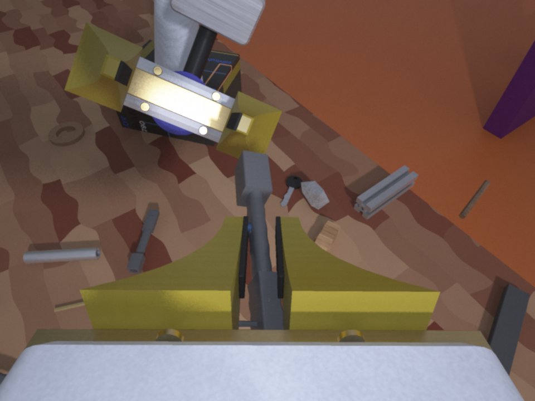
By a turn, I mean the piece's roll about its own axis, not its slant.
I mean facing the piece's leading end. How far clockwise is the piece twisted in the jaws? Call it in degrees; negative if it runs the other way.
-19
